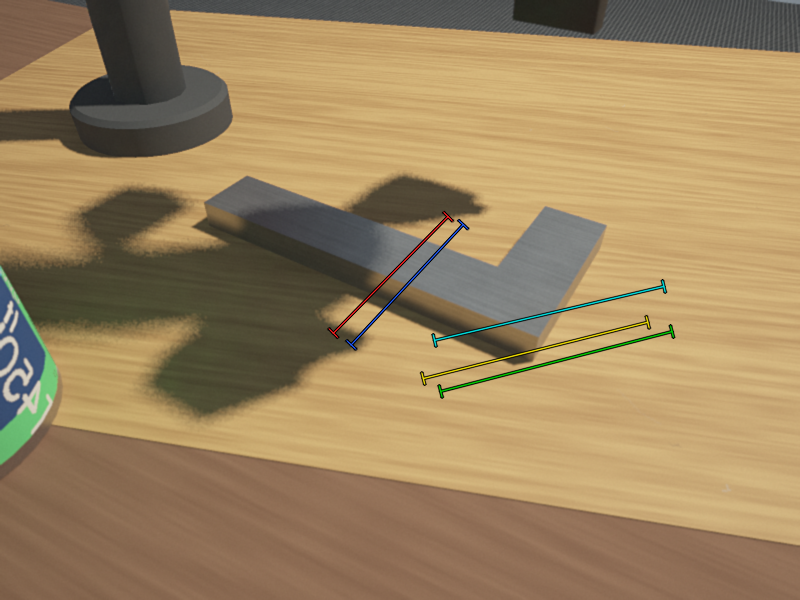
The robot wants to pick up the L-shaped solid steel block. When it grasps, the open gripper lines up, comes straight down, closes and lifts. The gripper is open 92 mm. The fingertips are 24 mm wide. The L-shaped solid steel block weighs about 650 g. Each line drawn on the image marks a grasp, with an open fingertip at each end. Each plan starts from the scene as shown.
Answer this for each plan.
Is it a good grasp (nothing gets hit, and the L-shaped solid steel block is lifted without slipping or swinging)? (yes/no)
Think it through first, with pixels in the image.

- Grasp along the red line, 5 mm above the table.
Open fingertips: (333, 333) and (448, 216)
Way in: clear.
The fingers overlap it by 8 mm from their tips.
Width at the pads: 28 mm
Once gripped, the pads press on it head-on.
Weight: about 650 g
Center of mass: (414, 255), 10 mm horizontally from the middle of where it's gripped
The pads can hold that.
Answer: yes

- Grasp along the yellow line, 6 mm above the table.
Open fingertips: (423, 378) and (647, 322)
Way in: clear.
The fingers overlap it by 7 mm from their tips.
They meet a corner or a slope.
That's too steep for friction to hold.
Answer: no

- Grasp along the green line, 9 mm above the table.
Open fingertips: (440, 391) and (671, 331)
Way in: clear.
The fingers overlap it by 4 mm from their tips.
They only catch its edge, so the first finger pushes it aside.
Answer: no

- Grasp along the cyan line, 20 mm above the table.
Open fingertips: (434, 340) and (663, 286)
Way in: clear.
Between the pads: nothing. They close 7 mm short of it.
Answer: no
